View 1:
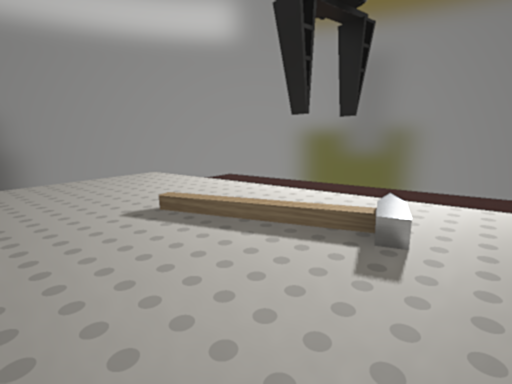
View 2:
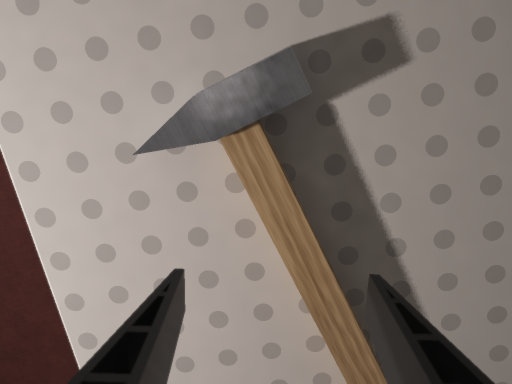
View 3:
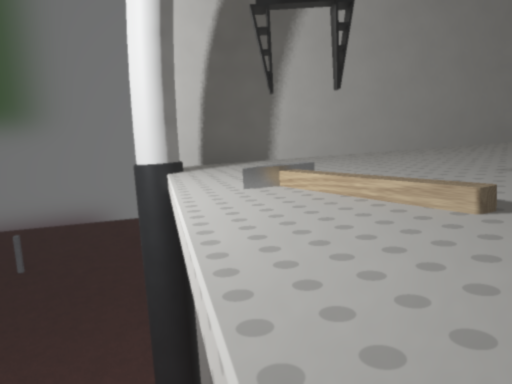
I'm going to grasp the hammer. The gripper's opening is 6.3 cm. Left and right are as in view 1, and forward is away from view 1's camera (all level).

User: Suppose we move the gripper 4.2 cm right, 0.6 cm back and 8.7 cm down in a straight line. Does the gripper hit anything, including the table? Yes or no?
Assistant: Yes
